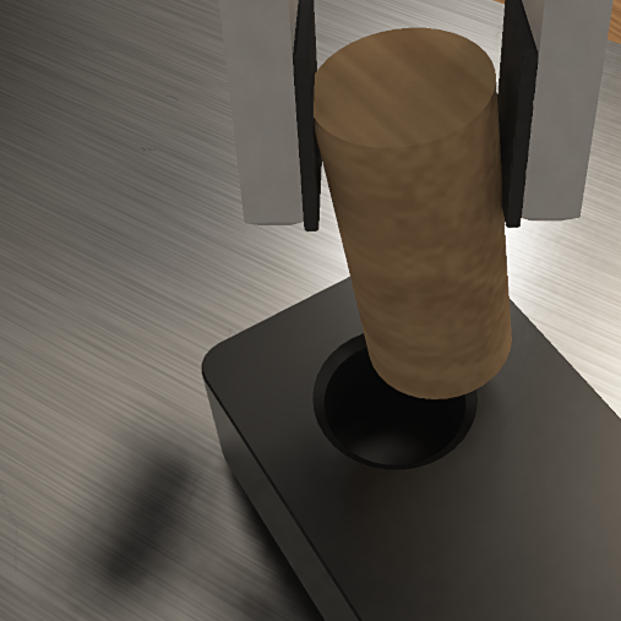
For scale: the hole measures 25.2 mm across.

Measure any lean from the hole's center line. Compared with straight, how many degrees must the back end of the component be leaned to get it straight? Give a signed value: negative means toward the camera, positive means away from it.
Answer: -2.4°
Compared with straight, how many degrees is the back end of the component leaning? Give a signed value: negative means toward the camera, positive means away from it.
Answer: +2.4°
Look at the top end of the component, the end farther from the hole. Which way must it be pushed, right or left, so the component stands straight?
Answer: Right
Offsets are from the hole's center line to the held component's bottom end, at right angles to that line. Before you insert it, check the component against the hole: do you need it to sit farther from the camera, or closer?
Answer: Closer
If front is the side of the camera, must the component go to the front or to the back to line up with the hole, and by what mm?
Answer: To the front, 6.0 mm.
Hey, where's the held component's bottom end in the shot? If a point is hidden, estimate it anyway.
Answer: (439, 338)
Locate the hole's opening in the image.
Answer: (395, 395)
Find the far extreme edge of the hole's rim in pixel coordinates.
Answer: (399, 336)
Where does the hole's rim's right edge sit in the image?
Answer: (466, 399)
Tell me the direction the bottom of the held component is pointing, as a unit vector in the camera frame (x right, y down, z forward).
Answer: [0.13, 0.65, 0.74]
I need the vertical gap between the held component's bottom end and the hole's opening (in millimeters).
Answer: 9.5
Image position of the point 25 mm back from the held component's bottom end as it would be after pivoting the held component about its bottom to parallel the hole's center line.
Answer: (446, 245)
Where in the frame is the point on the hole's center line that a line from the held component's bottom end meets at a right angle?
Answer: (395, 365)
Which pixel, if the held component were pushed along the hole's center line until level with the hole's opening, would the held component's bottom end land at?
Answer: (436, 369)
